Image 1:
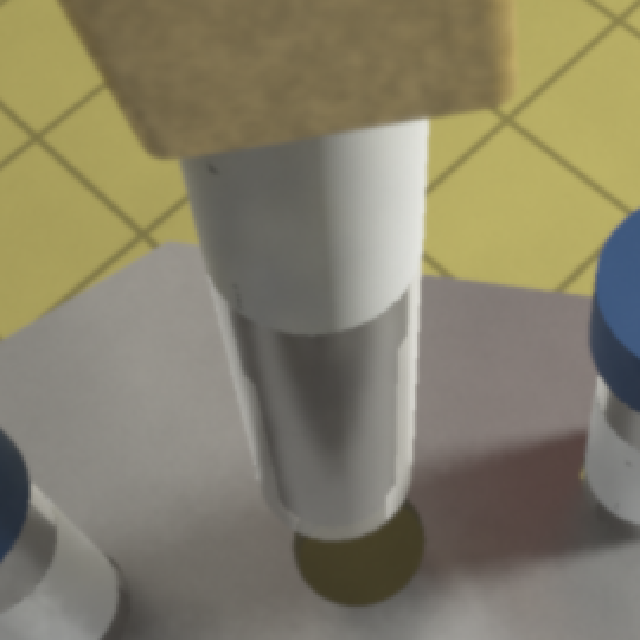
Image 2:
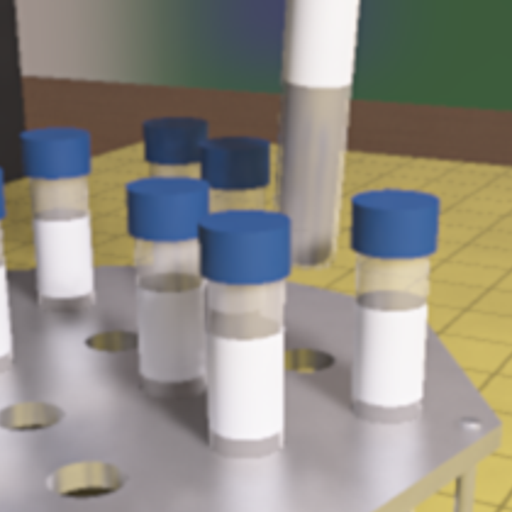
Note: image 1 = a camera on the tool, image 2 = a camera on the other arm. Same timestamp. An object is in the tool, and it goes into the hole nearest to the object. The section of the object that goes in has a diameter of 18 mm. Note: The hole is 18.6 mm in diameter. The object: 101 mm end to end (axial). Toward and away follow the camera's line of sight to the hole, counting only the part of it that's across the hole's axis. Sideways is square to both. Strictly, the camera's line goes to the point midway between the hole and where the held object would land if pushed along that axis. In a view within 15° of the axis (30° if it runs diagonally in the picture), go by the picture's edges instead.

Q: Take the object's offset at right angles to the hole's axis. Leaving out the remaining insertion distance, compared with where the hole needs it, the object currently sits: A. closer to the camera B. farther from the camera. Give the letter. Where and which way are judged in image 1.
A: A

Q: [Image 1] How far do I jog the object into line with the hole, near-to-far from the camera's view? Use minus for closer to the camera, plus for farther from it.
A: +1 mm

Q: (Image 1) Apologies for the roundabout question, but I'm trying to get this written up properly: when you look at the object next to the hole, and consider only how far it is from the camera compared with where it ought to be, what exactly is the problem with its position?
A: It's too close to the camera

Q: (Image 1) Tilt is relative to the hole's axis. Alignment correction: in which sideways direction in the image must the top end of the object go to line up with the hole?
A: Left
